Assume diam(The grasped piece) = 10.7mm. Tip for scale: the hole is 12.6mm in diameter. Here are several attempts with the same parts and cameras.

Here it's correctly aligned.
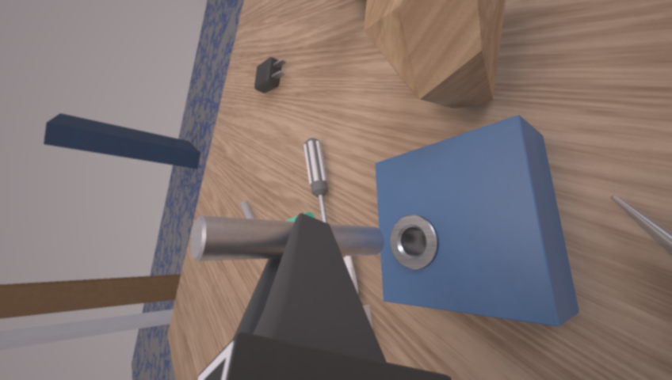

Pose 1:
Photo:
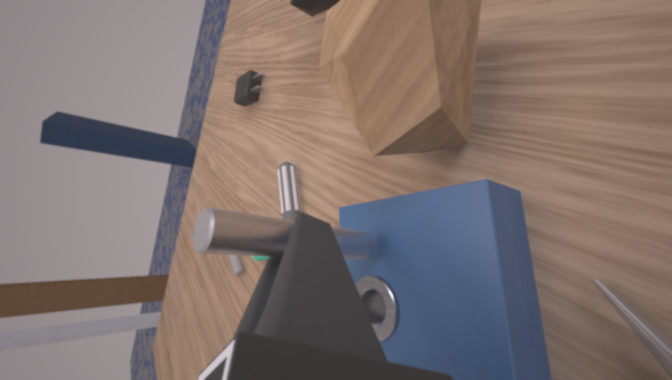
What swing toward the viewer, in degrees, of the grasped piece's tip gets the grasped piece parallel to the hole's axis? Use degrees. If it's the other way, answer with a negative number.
6

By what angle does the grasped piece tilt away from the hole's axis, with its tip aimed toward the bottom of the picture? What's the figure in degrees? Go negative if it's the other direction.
3
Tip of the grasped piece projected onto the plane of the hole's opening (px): (373,246)
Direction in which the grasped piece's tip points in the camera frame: [0.70, 0.20, 0.68]
